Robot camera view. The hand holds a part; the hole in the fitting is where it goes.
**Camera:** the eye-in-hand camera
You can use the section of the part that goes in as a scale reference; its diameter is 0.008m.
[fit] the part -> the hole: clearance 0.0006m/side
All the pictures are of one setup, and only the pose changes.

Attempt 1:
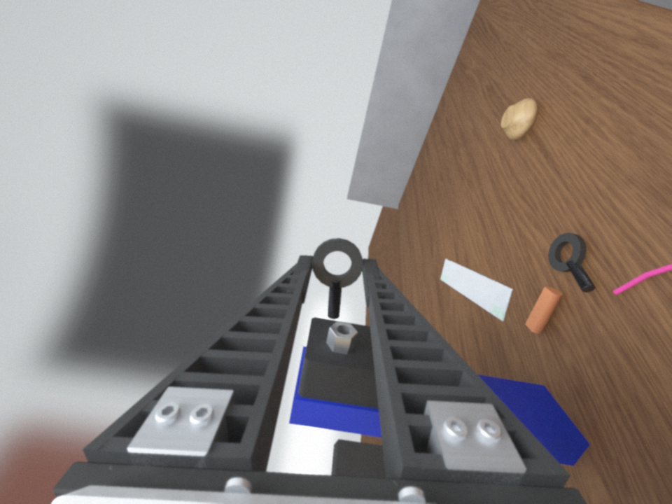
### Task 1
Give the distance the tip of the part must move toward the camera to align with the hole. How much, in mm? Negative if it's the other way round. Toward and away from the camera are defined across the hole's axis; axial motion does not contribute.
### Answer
5.4
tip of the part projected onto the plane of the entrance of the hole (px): (332, 321)

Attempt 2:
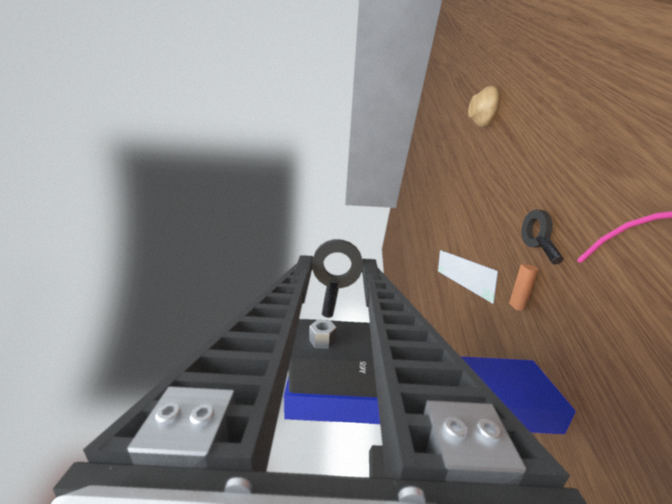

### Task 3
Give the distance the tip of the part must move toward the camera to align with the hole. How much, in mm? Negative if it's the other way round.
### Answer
-4.4
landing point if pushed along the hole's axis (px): (326, 330)

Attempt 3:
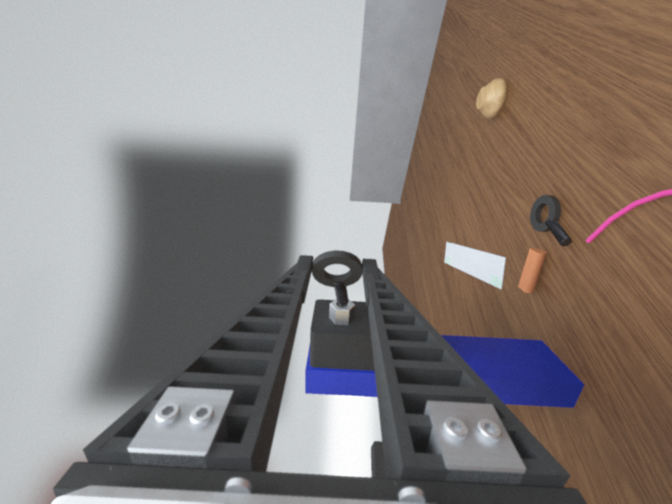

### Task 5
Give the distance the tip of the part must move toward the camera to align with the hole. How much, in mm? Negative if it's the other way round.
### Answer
-1.5
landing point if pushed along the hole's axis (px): (342, 305)

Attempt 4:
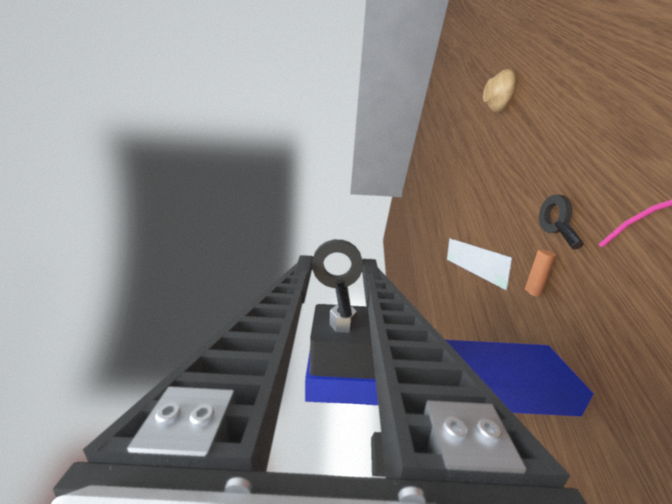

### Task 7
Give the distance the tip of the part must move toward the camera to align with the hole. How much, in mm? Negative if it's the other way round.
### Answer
-9.0
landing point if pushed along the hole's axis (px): (345, 318)

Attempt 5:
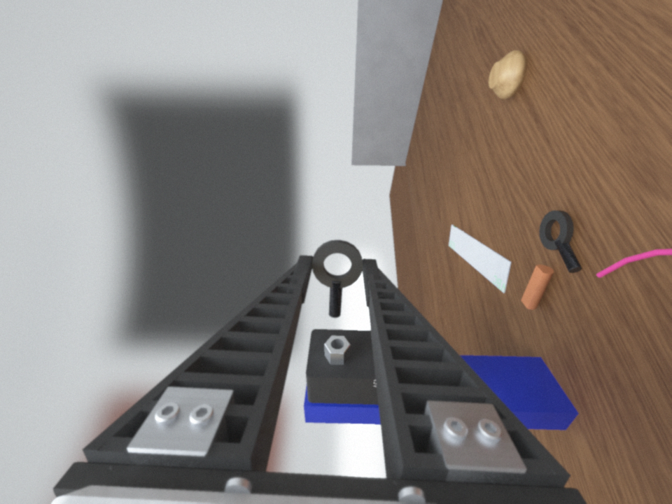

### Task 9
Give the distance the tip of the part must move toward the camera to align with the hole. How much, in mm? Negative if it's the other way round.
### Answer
0.4
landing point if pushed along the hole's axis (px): (334, 343)

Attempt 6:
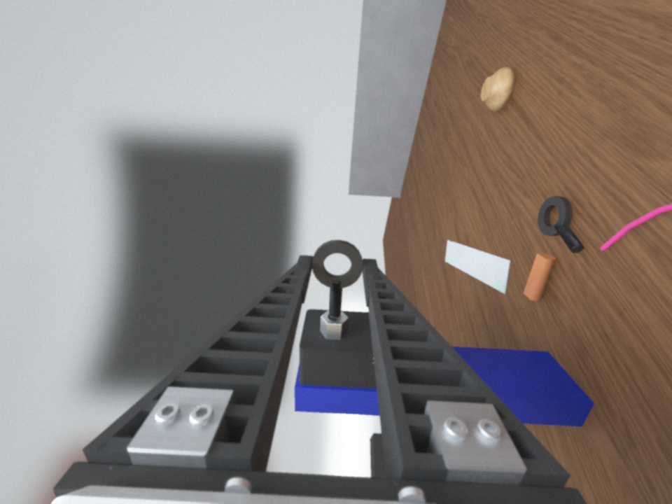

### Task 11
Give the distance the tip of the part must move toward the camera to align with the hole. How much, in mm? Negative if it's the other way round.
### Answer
0.0
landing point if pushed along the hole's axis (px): (334, 316)

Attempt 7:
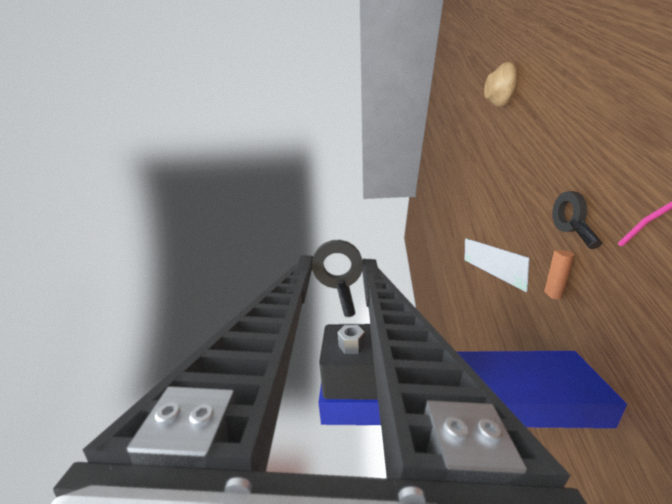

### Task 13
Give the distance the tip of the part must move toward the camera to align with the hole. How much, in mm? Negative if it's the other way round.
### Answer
-1.9
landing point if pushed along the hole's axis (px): (350, 333)

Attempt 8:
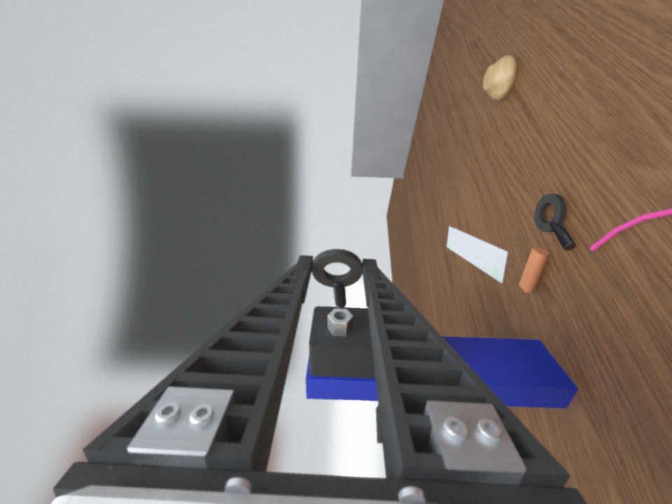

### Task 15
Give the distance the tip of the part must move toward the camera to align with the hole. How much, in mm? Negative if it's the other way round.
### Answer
-0.2
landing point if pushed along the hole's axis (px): (340, 315)
